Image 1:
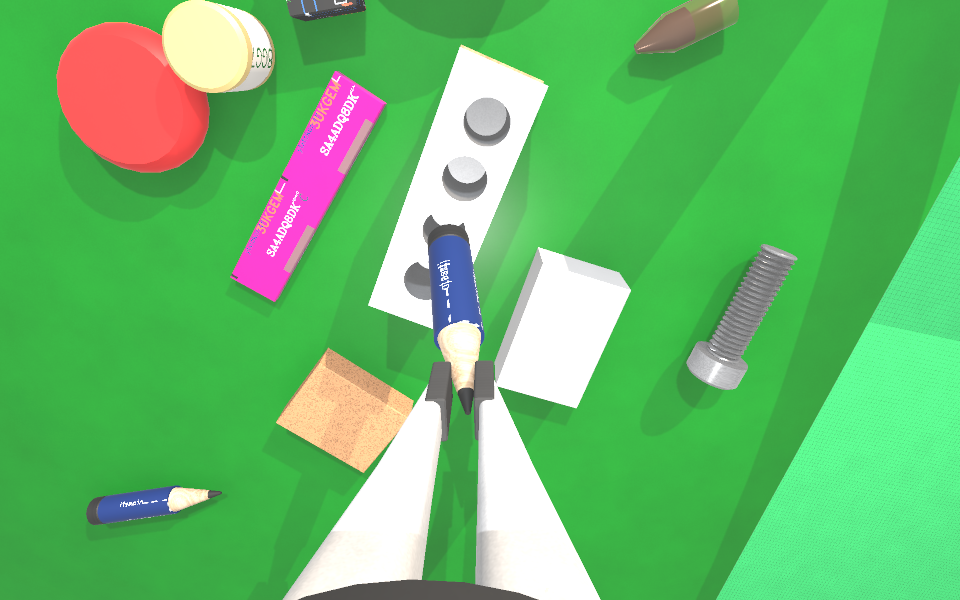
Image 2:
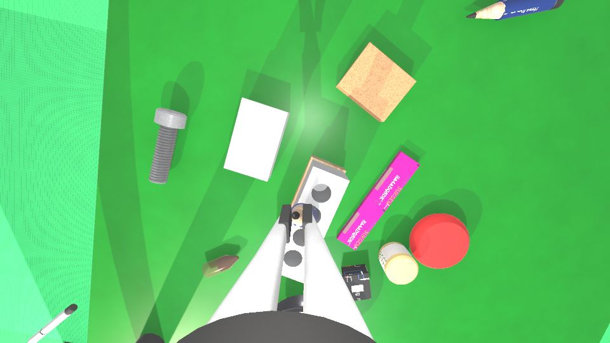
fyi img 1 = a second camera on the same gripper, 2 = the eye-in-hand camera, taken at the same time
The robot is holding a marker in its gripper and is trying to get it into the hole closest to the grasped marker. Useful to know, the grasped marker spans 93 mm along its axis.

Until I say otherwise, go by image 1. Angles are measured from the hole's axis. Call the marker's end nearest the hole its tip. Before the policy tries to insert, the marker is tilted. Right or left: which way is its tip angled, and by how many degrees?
Left, 11 degrees
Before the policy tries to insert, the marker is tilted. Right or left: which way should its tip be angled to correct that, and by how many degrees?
Right, 11 degrees
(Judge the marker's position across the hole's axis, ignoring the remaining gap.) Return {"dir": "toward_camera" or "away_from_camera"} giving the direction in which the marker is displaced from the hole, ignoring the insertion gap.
{"dir": "away_from_camera"}
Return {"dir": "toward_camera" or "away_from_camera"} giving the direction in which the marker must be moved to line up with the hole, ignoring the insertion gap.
{"dir": "toward_camera"}
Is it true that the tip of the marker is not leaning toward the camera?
No
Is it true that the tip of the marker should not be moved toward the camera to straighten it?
Yes
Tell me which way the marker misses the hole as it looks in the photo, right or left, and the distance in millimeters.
Right, 2.6 millimeters
